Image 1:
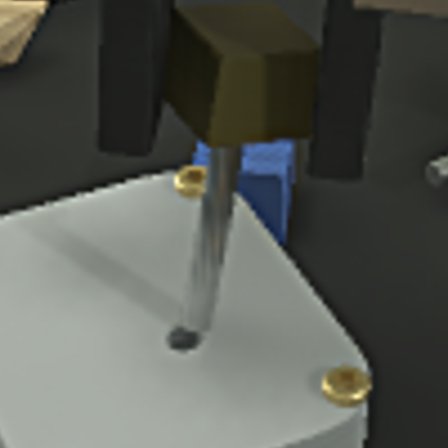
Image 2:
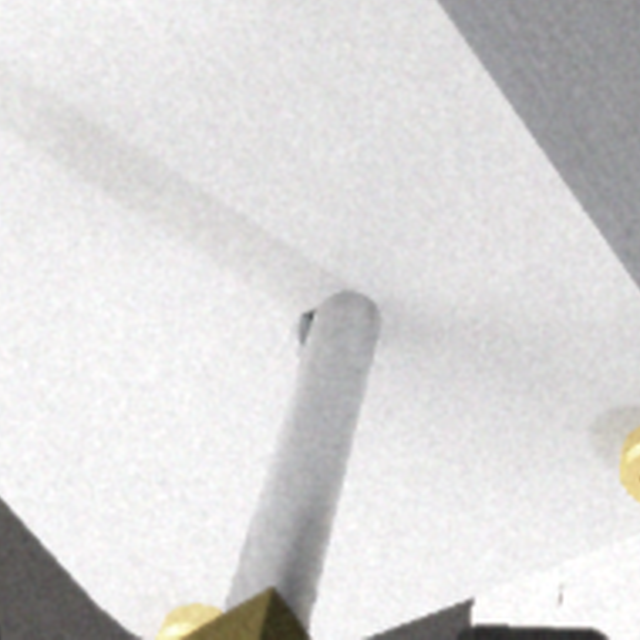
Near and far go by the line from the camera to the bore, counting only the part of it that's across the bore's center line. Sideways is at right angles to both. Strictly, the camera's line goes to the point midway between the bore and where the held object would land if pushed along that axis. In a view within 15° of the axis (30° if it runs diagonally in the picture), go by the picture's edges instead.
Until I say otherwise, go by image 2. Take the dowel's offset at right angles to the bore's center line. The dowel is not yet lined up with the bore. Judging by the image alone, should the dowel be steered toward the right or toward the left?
Toward the left

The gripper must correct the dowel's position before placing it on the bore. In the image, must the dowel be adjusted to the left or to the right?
To the left

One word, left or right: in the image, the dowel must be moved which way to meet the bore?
left

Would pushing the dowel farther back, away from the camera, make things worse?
No

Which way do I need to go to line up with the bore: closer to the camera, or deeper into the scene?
Deeper into the scene.

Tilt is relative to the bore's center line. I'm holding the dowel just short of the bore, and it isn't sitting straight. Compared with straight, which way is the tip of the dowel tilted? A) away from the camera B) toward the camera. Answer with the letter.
A

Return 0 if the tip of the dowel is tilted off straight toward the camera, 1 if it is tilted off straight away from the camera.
1

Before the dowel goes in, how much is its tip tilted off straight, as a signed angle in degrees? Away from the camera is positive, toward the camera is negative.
+12°

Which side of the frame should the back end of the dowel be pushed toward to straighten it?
Left

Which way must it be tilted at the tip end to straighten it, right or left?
right

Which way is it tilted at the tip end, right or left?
left
